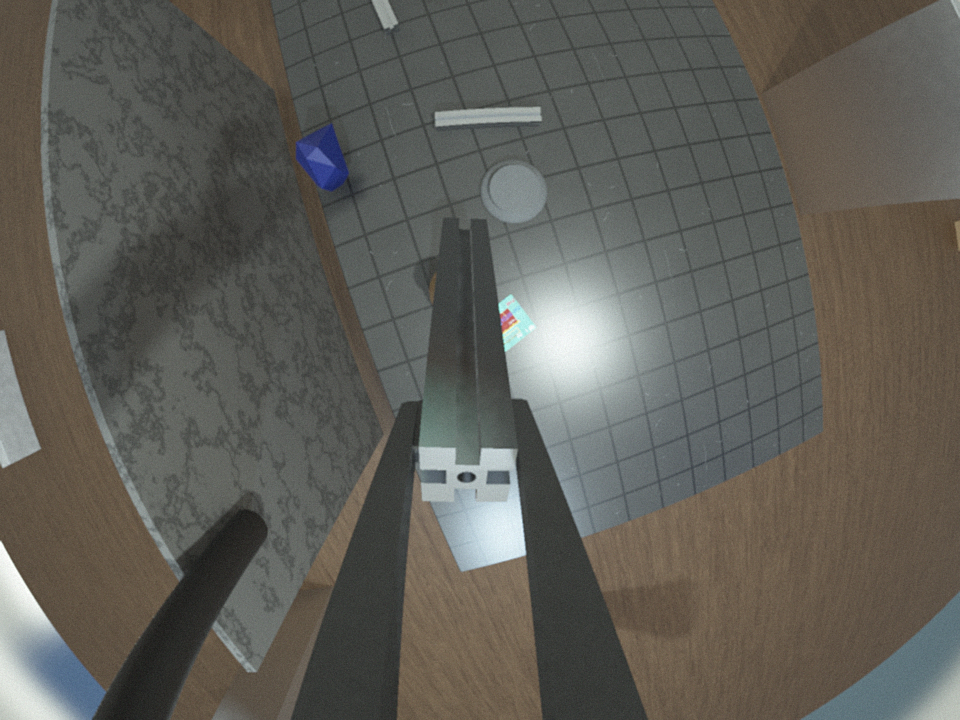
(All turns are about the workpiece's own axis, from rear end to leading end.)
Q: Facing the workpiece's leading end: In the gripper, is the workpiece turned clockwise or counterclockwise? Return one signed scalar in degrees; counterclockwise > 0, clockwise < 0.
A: 4
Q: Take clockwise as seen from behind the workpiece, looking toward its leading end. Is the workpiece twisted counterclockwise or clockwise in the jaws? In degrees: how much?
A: Clockwise, 4°
